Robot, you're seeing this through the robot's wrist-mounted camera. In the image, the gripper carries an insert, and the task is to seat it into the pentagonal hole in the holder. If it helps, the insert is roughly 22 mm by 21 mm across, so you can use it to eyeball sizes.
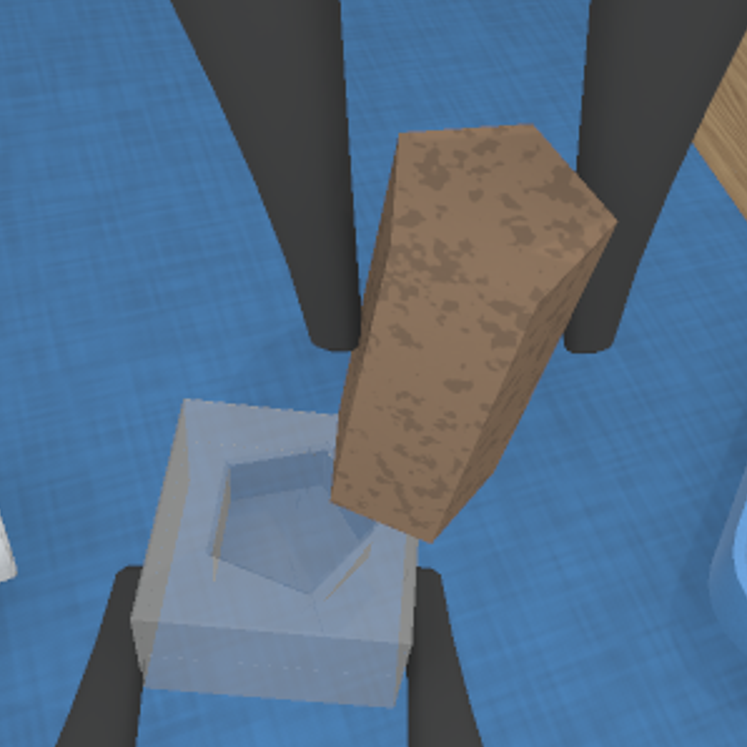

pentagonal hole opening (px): [290, 512]
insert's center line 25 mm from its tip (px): [443, 357]
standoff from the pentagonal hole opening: 17.9 mm
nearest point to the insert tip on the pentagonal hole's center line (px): [295, 442]
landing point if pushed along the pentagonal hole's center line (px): [392, 529]
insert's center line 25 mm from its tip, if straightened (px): [432, 342]

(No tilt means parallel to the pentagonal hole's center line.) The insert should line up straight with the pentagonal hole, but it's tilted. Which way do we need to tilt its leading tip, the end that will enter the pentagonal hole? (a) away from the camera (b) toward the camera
b

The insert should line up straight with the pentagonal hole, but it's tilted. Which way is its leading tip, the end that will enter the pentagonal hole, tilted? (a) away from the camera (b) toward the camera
a

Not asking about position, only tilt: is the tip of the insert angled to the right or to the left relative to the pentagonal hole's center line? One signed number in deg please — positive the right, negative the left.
-3

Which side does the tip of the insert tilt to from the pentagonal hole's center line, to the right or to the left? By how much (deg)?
3° left
